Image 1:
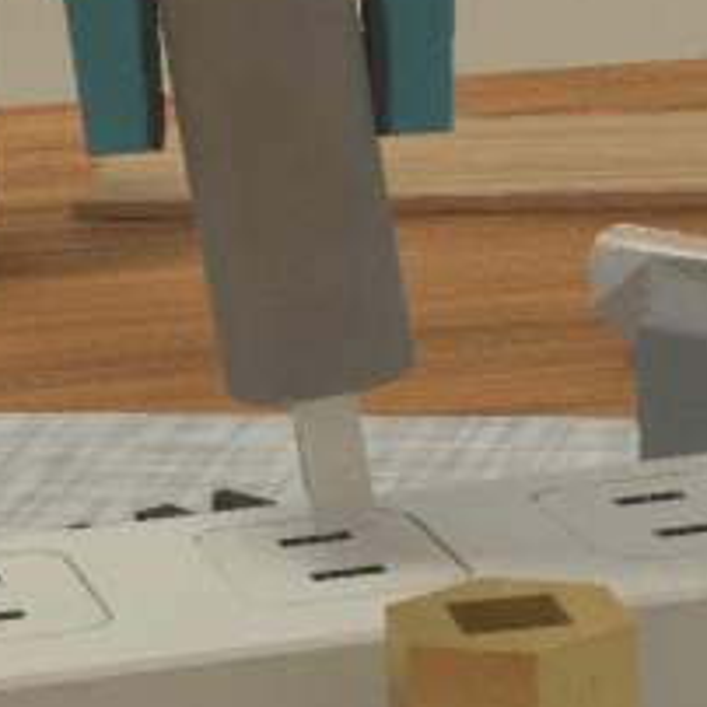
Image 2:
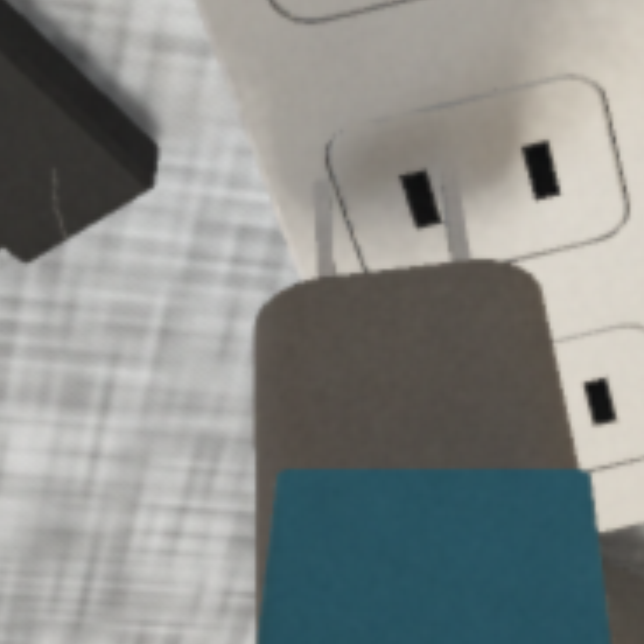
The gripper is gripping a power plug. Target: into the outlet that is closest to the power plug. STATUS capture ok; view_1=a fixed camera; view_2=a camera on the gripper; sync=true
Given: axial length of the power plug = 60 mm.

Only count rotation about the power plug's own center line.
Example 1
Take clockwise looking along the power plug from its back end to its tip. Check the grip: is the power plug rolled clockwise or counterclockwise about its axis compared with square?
counterclockwise
